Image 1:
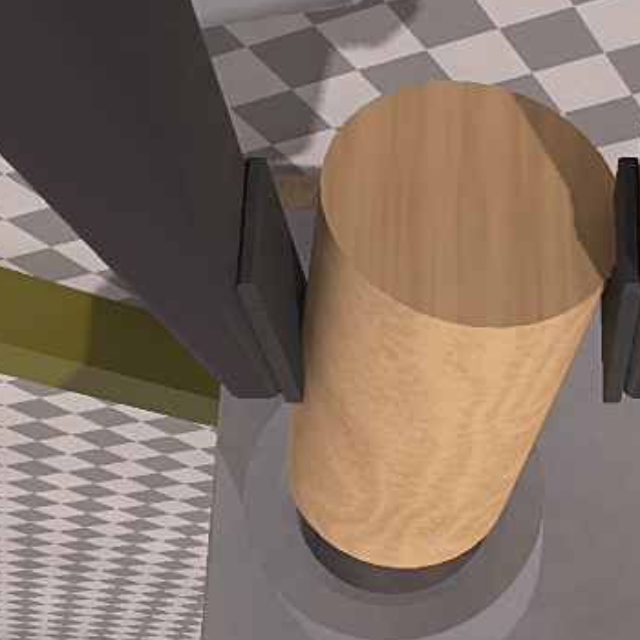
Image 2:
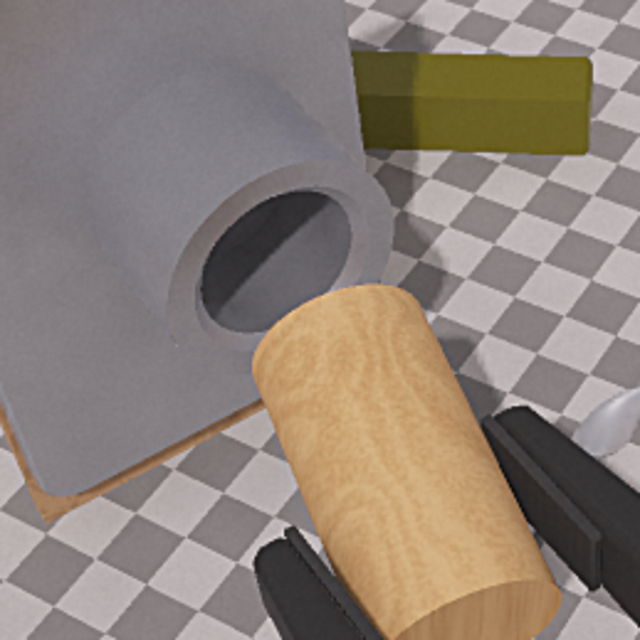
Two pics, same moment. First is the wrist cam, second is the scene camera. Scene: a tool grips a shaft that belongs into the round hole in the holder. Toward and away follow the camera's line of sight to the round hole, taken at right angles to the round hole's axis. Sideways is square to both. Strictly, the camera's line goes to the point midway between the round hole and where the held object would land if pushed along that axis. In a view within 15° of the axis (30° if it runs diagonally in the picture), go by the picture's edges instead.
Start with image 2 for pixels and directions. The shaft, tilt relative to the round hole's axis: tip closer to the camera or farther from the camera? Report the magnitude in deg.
4° closer
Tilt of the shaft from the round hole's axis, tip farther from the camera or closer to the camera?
closer
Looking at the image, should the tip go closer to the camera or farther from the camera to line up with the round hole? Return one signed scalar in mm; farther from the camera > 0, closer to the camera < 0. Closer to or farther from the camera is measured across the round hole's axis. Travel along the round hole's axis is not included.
+3.8
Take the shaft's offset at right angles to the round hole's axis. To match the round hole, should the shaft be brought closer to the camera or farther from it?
Farther
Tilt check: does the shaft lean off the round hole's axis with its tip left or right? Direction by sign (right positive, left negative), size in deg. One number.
+14
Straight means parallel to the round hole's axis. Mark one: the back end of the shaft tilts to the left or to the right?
left
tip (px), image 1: (399, 463)
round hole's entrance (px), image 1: (394, 491)
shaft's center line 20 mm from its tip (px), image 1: (425, 373)
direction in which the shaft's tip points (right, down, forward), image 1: [-0.21, 0.47, 0.86]
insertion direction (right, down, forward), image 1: [0.00, 0.33, 0.94]
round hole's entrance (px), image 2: (284, 271)
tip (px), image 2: (338, 344)
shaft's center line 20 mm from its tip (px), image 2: (389, 457)
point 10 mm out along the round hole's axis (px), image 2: (318, 309)
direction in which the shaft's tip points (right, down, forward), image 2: [-0.39, -0.78, 0.49]
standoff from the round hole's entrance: 20.3 mm
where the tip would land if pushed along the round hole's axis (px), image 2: (267, 263)
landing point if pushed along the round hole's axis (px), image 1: (412, 514)
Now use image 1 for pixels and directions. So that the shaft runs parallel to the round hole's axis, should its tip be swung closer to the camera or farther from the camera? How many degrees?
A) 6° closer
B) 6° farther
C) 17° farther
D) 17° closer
B
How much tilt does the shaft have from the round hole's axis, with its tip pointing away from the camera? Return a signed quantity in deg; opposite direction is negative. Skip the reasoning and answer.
-6
